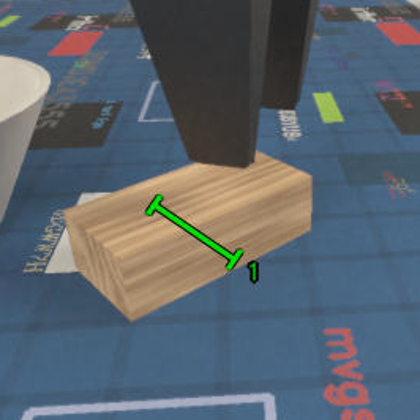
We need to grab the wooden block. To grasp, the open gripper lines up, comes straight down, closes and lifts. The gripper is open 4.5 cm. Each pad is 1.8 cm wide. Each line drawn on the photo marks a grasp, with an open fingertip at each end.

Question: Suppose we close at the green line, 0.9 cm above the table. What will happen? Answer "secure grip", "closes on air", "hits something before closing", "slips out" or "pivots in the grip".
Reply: secure grip
